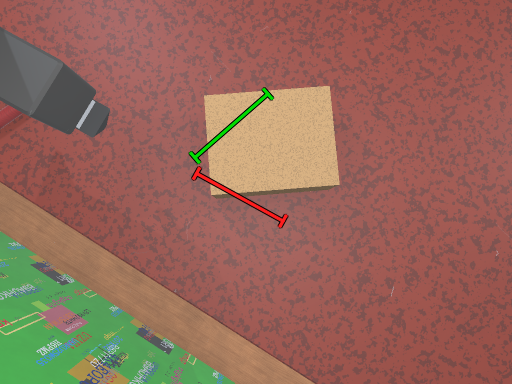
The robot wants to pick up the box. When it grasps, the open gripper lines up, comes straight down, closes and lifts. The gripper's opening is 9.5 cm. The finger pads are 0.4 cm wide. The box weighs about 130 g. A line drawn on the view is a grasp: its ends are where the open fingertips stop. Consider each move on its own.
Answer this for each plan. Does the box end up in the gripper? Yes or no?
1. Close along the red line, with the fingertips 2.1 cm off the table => No
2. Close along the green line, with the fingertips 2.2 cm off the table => No
